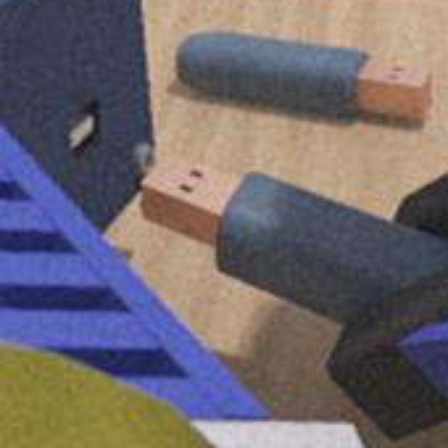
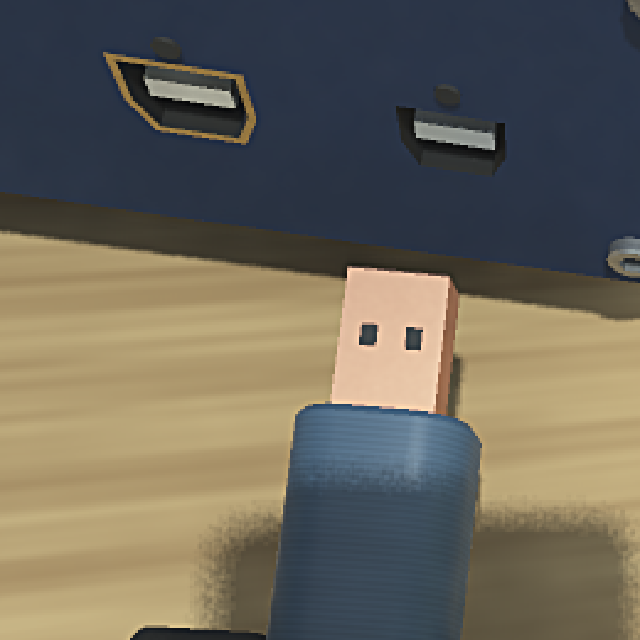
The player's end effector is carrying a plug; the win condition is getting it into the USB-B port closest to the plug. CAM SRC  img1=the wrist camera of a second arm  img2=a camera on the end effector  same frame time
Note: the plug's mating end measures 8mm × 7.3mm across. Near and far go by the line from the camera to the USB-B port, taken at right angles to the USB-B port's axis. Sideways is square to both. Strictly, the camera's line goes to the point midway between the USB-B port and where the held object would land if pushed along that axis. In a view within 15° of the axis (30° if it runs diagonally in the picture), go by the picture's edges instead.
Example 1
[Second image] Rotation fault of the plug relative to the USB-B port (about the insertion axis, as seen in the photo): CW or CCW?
CCW

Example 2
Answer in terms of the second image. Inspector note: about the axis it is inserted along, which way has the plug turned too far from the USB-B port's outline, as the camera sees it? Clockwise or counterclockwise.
counterclockwise

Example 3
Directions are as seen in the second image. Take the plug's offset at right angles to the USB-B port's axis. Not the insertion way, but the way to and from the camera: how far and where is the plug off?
5 mm too far from the camera

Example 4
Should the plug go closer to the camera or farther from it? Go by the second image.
Closer

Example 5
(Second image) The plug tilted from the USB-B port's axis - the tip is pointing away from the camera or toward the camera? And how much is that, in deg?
Toward, 10.0°

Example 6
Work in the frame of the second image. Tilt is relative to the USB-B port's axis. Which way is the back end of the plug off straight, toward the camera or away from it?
Away from the camera, by 10.0°.

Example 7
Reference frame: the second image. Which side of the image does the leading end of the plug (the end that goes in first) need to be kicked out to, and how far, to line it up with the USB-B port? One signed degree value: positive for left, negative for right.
-2.3°

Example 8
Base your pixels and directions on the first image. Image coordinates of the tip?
(151, 186)

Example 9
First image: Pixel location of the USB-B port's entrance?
(86, 132)

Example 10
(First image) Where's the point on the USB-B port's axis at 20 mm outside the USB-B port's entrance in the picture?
(216, 160)

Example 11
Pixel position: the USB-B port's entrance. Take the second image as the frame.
(453, 143)

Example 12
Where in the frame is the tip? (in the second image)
(409, 285)

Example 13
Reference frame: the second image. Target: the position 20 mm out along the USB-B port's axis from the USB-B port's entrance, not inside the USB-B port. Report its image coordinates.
(418, 357)

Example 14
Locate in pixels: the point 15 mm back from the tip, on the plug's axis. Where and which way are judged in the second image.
(388, 459)

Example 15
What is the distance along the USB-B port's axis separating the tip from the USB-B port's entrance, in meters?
0.011 m

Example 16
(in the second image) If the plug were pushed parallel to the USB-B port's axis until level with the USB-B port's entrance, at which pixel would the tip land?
(428, 173)

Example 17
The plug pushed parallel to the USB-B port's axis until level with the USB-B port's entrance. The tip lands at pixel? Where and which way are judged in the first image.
(81, 170)
